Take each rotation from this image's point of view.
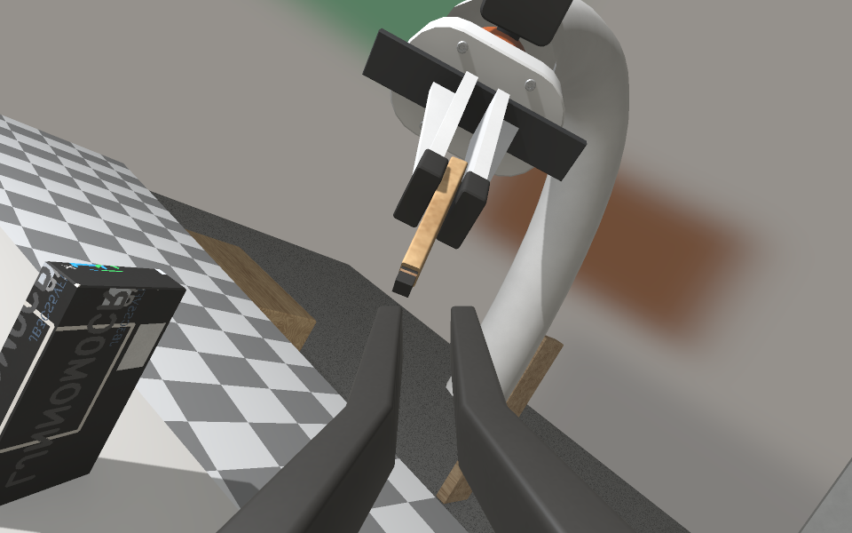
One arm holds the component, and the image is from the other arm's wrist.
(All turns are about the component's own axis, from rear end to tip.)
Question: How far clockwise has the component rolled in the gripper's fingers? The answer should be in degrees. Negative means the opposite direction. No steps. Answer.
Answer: -9
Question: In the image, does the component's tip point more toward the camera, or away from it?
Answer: Toward
